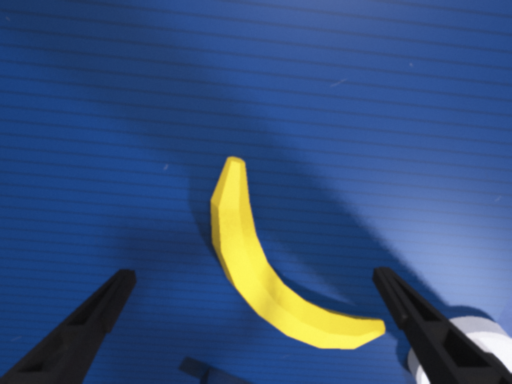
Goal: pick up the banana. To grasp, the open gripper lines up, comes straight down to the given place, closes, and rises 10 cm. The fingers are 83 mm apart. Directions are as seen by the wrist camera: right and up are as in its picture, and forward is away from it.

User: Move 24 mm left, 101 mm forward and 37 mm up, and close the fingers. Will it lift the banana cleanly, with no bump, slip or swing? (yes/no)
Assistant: no
